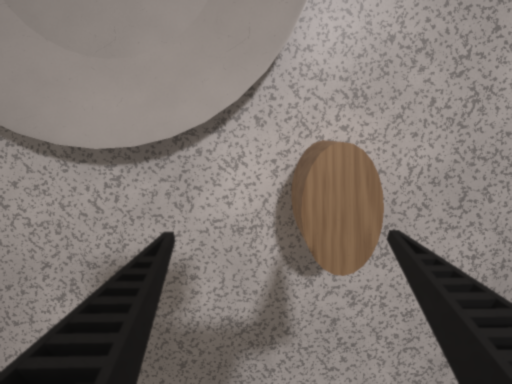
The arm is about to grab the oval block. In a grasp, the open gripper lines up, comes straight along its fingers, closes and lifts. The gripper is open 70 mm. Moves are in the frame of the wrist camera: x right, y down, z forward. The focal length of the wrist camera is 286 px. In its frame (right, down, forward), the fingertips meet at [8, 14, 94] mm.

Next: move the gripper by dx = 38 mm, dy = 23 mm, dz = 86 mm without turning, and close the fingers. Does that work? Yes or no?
No
